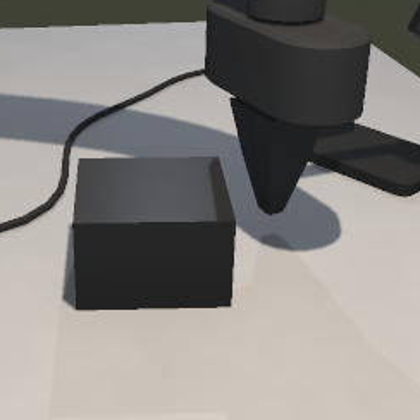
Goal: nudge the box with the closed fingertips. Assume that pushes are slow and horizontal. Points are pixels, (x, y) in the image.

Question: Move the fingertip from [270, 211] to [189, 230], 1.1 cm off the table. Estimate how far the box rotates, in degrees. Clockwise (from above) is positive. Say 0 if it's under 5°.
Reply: -14
